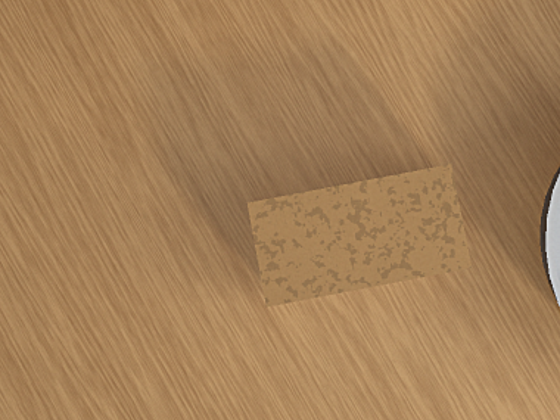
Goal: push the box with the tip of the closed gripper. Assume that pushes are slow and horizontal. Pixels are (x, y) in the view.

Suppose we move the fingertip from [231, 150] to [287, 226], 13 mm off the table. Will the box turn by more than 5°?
Yes.
